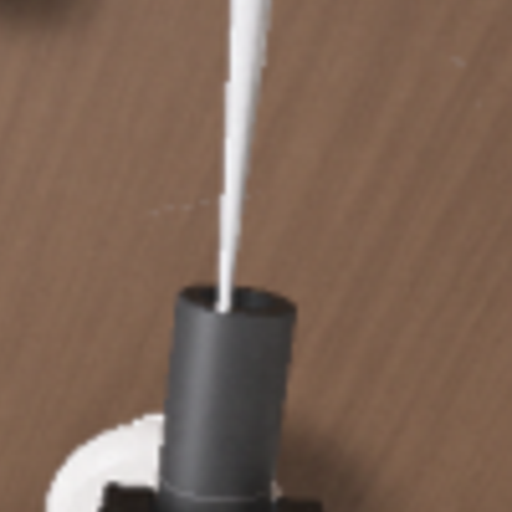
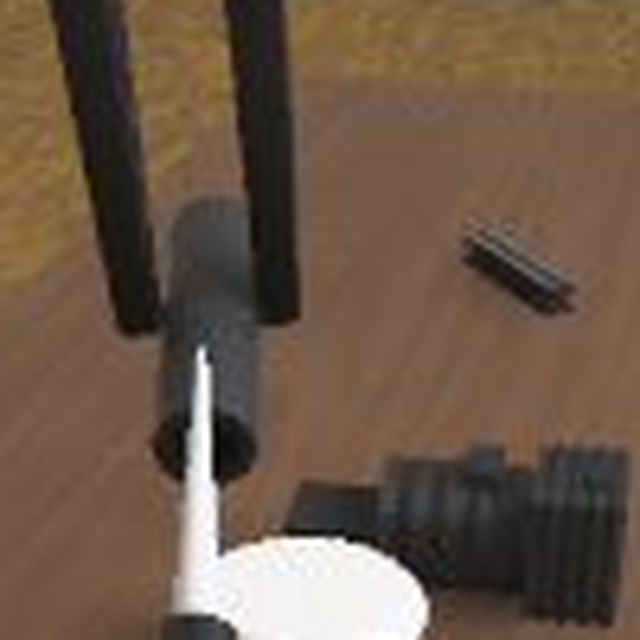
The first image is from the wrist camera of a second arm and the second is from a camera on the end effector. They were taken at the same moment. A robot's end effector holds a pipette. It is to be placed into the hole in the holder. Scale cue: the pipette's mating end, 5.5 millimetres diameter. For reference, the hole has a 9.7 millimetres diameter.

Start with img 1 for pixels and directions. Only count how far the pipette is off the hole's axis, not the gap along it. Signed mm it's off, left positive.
1.4 mm

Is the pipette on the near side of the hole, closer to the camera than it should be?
Yes

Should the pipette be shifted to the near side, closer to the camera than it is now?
No

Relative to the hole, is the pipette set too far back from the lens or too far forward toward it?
Too far forward toward the lens, 19.1 mm.
